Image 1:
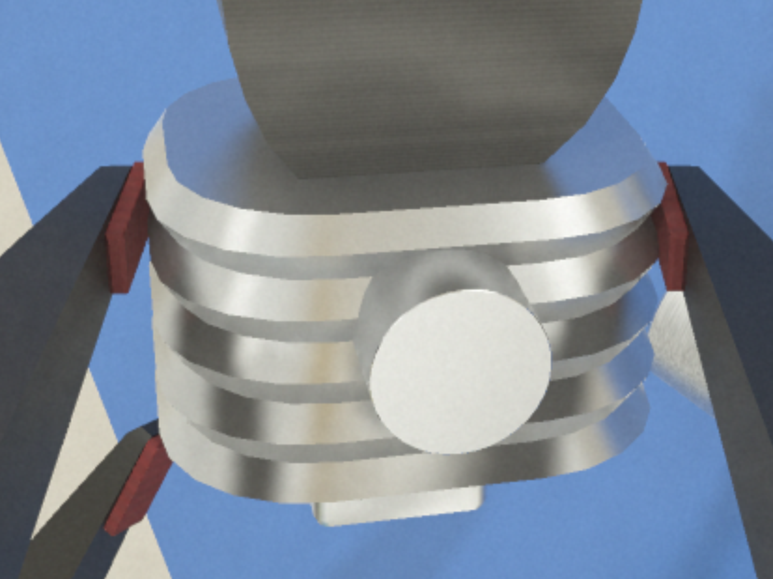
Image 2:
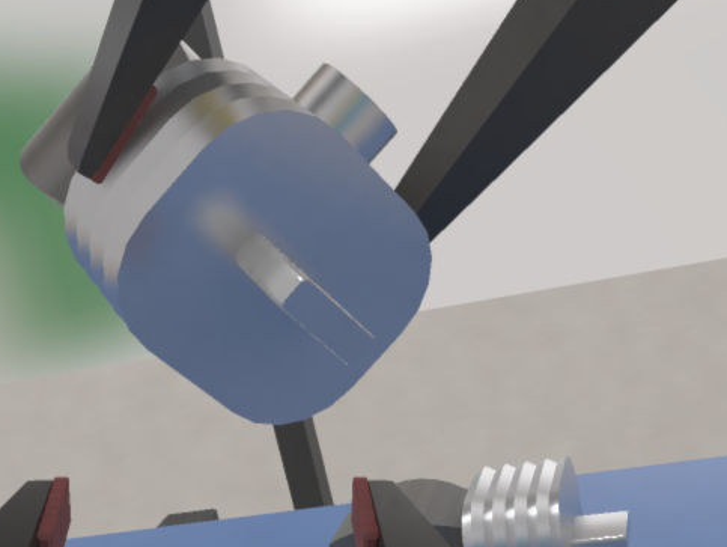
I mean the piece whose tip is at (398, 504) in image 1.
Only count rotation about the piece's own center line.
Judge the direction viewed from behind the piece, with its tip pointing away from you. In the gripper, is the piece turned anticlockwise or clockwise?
anticlockwise
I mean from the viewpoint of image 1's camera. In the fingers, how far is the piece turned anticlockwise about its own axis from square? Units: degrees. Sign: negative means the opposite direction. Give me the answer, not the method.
+11.4
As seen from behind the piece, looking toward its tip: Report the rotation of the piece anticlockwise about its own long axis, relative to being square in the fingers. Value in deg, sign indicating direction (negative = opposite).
+11.4
